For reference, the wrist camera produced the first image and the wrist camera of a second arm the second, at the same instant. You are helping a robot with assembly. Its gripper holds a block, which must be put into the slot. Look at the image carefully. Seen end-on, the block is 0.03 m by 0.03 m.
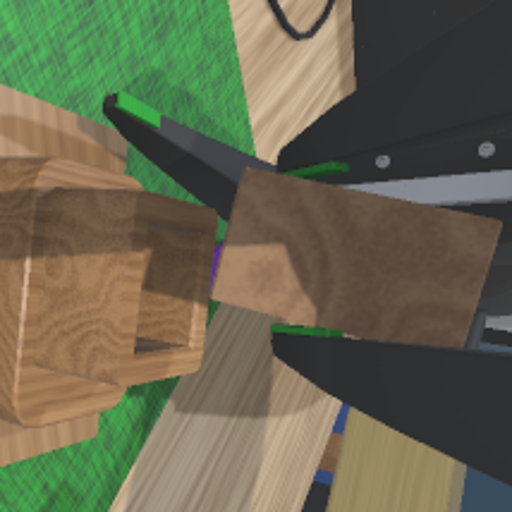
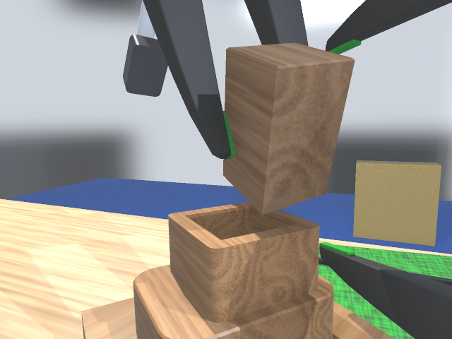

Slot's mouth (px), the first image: (173, 290)
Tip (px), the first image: (227, 234)
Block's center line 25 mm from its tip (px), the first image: (333, 259)
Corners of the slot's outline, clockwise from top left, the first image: (150, 224), (205, 234), (192, 346), (135, 354)
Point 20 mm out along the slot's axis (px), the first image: (248, 300)
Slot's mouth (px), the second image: (239, 219)
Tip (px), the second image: (272, 185)
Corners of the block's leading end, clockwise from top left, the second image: (225, 176), (279, 162), (322, 194), (262, 214)
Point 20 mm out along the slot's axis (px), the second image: (238, 170)
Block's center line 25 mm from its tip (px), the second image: (278, 129)
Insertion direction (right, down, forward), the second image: [0.02, 0.99, 0.14]
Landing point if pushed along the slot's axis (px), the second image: (271, 214)
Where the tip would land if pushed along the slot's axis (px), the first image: (181, 231)
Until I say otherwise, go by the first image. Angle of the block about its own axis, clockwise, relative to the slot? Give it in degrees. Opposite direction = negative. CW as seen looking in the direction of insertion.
0
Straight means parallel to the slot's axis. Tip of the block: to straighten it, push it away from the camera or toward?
Away
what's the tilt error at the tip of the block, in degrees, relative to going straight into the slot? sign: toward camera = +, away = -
+21°
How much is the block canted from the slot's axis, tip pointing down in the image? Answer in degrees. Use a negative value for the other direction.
-8
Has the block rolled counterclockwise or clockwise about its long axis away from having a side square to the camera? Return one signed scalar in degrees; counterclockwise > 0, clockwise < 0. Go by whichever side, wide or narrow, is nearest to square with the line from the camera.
-1
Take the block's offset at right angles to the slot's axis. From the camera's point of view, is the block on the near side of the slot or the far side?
The far side.
